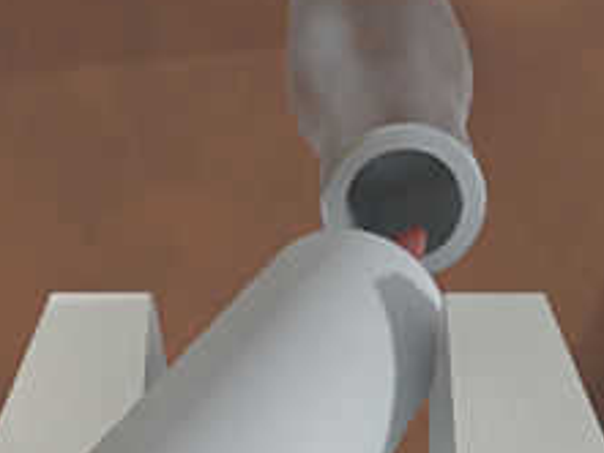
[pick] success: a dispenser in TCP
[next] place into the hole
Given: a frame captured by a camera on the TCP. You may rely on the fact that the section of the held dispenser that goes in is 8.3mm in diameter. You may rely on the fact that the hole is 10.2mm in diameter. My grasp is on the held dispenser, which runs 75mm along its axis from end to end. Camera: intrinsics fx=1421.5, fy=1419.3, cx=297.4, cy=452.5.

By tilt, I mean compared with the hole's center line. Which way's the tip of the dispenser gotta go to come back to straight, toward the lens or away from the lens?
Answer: Toward

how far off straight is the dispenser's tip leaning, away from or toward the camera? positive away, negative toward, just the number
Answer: +4°

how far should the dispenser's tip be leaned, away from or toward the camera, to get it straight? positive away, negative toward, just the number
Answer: -4°

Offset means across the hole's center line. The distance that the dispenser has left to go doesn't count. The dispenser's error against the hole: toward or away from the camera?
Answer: Away

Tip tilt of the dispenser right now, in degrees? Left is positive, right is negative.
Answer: -18°

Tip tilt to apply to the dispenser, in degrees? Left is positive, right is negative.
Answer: +18°

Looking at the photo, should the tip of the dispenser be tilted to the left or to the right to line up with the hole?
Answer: To the left.
